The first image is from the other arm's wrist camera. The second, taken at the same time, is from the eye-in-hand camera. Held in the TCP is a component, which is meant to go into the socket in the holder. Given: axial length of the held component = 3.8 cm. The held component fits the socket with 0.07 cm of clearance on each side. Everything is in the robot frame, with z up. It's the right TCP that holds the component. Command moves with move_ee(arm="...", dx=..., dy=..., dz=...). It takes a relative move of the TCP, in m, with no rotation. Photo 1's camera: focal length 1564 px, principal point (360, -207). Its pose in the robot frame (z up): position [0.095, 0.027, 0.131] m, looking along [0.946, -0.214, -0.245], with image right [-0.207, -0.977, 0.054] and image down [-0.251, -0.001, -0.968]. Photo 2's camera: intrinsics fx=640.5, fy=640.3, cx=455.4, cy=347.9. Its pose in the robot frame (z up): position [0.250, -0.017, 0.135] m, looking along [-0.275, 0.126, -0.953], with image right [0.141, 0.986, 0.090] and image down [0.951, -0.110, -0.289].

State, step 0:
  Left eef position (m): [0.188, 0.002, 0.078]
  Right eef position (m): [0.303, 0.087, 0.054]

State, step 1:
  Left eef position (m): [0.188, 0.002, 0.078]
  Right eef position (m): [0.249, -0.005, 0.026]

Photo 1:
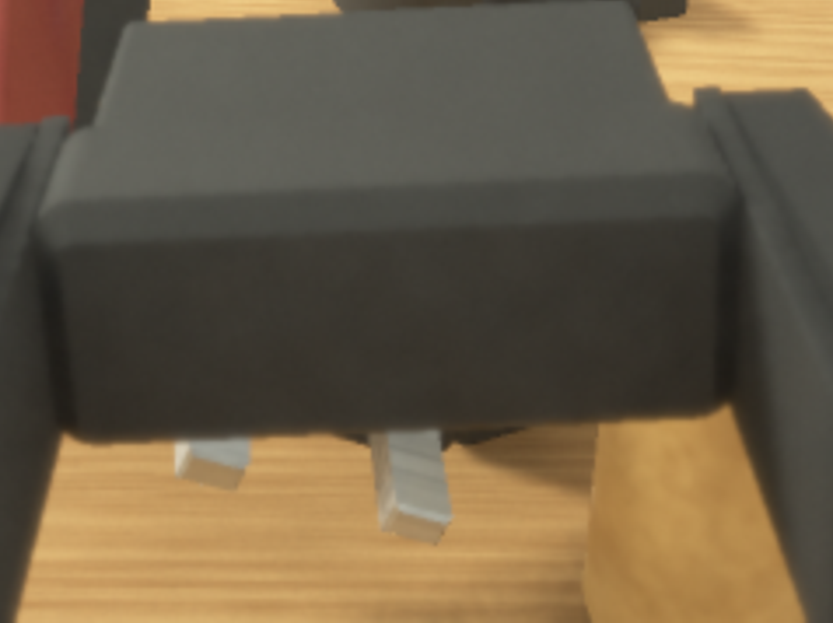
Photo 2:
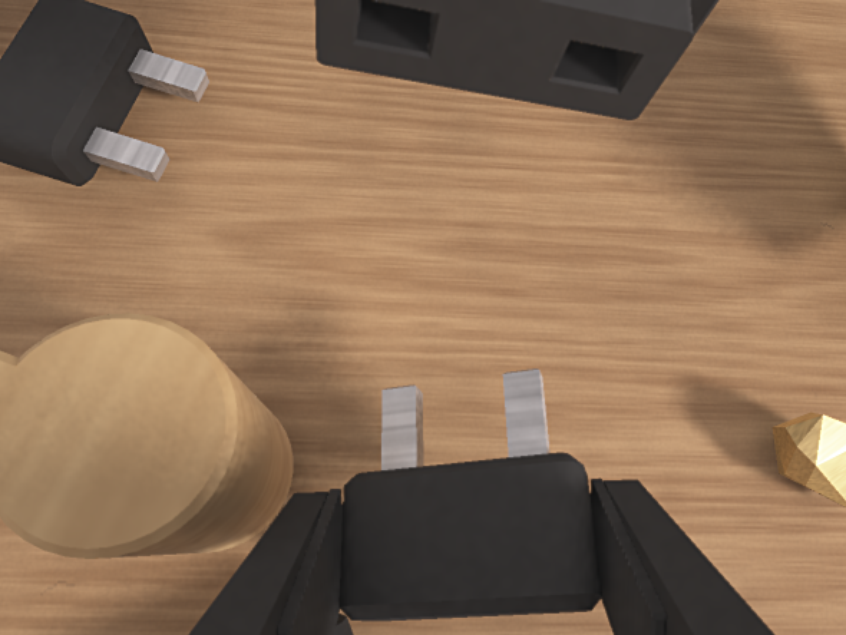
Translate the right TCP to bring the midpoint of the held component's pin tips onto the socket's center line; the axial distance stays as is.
move_ee(arm="right", dx=-0.003, dy=-0.002, dz=0.055)

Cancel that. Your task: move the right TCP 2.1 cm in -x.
move_ee(arm="right", dx=-0.021, dy=0.000, dz=0.000)
